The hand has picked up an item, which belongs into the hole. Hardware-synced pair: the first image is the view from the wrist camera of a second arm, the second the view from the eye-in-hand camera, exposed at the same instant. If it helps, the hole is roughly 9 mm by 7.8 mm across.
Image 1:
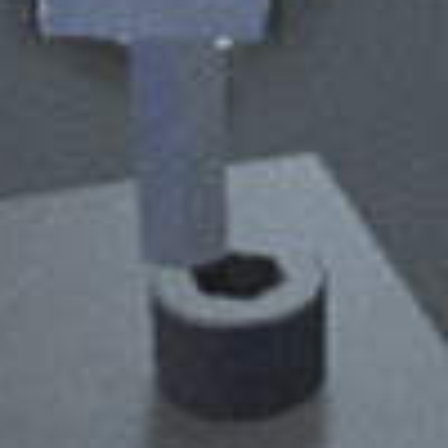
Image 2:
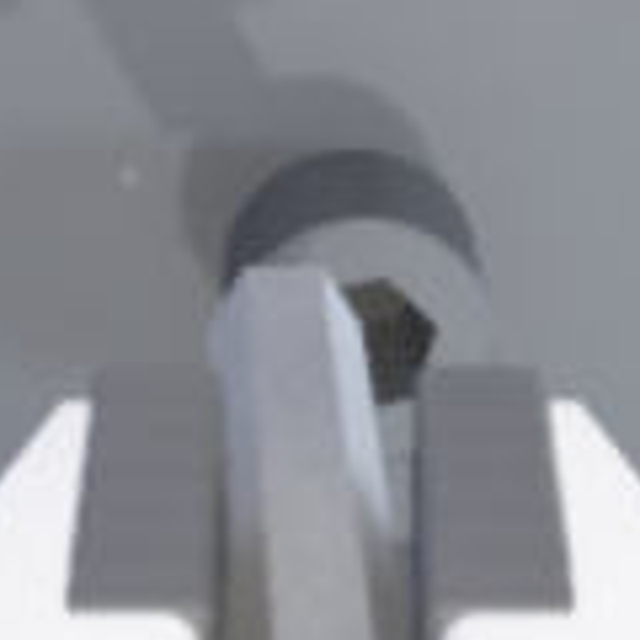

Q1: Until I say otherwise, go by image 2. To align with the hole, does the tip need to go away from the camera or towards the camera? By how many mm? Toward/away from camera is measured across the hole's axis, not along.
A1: 5.0 mm away
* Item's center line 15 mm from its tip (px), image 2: (298, 467)
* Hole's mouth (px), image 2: (361, 346)
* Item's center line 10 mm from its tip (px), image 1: (180, 142)
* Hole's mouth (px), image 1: (238, 275)
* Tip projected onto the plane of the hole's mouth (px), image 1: (187, 307)
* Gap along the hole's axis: 5.6 mm
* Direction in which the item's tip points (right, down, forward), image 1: [-0.02, 0.89, 0.45]
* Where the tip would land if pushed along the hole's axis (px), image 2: (278, 276)
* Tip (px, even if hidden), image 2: (283, 323)
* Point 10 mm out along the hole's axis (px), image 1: (235, 174)
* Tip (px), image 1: (184, 249)
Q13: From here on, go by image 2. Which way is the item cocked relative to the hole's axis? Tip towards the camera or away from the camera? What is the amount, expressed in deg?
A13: 0°
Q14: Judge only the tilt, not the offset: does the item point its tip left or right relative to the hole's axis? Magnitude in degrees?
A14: 0°
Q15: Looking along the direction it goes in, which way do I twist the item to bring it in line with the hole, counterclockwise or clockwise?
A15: Twist it 13° counterclockwise.
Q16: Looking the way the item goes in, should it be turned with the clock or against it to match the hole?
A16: Against it
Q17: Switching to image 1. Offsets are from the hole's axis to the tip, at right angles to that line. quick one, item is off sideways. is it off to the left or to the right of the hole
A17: to the left
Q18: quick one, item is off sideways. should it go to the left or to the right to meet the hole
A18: to the right
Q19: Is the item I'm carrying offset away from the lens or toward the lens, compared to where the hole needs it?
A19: It's offset toward the lens.
